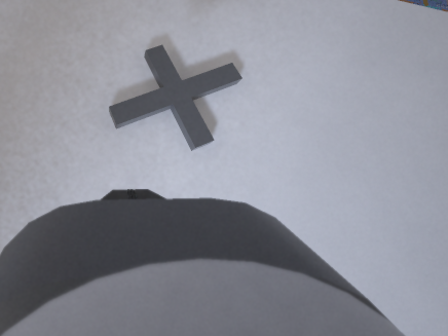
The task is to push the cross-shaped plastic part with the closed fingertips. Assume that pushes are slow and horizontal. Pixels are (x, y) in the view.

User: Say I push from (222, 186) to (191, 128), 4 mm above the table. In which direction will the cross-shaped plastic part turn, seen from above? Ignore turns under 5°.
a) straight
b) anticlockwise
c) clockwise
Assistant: a
